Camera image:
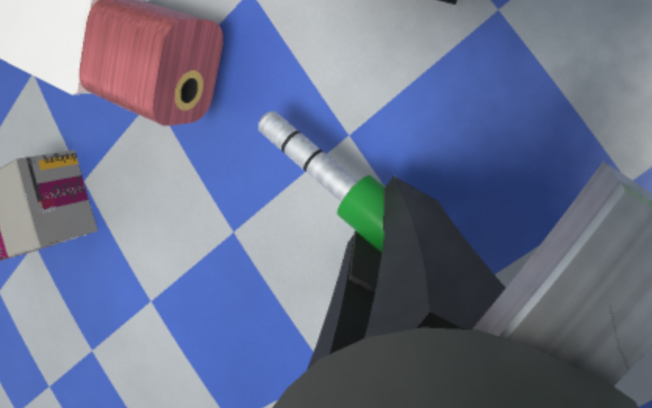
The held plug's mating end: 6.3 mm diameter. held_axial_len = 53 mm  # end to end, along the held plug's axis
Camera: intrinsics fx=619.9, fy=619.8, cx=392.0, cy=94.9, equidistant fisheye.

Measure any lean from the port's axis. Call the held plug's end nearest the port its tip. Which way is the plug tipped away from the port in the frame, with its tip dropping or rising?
rising
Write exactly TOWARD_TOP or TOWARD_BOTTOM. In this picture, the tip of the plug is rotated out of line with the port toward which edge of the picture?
TOWARD_TOP
